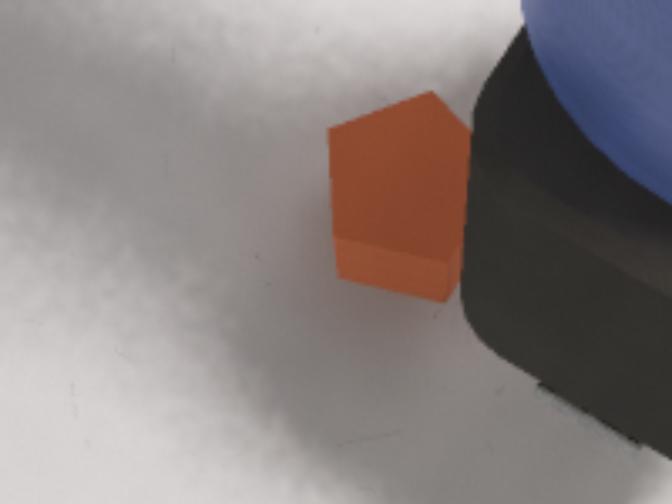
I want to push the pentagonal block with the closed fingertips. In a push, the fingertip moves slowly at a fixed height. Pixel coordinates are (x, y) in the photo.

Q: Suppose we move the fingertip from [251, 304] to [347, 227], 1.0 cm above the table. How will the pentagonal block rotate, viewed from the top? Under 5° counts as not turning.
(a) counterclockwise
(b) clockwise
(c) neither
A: c
